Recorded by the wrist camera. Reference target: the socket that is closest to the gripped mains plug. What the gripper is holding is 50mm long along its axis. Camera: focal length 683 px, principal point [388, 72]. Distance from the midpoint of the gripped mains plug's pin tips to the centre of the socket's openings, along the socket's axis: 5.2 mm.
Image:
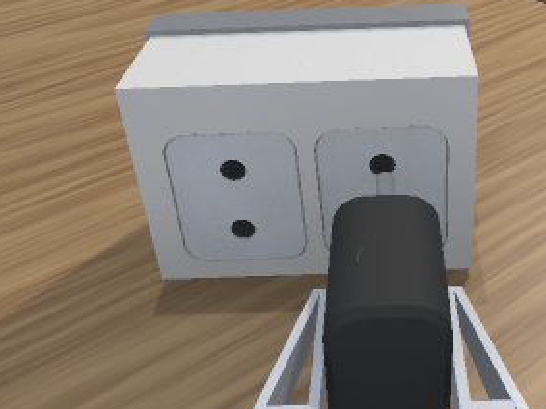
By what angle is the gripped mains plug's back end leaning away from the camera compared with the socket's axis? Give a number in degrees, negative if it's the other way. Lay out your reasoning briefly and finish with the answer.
Tip at [385, 208]
50 mm back along its center line: [388, 381]
If it were straight, that would be at [388, 381]
The difference has a component of 0.0 px closer to the camera
At about 3.61 px/mm, that's 0.0 / 3.61 = 0.0 mm
Its back end leans asin(0.0 / 50) = 0° that way
So: 0

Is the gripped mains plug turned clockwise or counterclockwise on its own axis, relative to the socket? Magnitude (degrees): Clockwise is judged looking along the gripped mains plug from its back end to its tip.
Clockwise, 1°

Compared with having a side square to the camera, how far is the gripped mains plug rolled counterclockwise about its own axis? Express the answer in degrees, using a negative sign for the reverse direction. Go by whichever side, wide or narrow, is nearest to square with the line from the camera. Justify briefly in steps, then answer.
Across its tip, its midline runs from [377, 208] to [393, 208]
Square to the camera, that would run from [377, 208] to [393, 208]
So it's rolled about 0°
So: 0

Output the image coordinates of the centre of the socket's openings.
[383, 195]

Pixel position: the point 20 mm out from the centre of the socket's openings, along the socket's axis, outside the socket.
[384, 249]

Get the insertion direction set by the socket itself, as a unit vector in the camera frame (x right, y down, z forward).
[-0.02, -0.47, 0.88]

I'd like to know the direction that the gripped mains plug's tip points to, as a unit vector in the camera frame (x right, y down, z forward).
[-0.02, -0.47, 0.88]

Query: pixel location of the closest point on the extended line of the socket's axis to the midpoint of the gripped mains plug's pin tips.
[383, 208]

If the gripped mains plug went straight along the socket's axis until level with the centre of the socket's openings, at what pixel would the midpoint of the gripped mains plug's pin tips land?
[385, 195]
